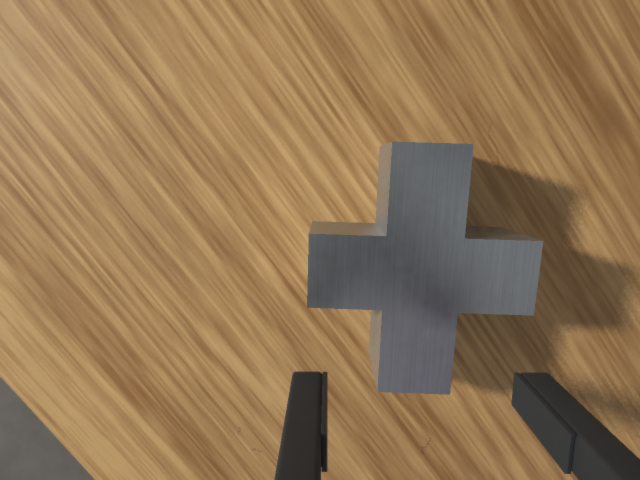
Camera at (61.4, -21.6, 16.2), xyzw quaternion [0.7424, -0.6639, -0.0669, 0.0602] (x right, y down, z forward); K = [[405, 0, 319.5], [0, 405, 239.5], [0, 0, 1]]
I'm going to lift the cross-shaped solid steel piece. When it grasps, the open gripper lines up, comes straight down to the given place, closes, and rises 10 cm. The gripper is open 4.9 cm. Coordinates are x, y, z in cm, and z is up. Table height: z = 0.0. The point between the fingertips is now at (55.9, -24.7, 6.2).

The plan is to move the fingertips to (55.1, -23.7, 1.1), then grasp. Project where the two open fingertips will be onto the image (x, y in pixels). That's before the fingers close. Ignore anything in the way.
(300, 333) and (424, 334)

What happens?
A finger hits the cross-shaped solid steel piece on the way in.

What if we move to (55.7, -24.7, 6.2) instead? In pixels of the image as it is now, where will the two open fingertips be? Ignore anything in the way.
(326, 395) and (510, 396)

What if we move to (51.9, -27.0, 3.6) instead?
(378, 460) and (520, 461)

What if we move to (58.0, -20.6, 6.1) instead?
(180, 295) and (368, 295)
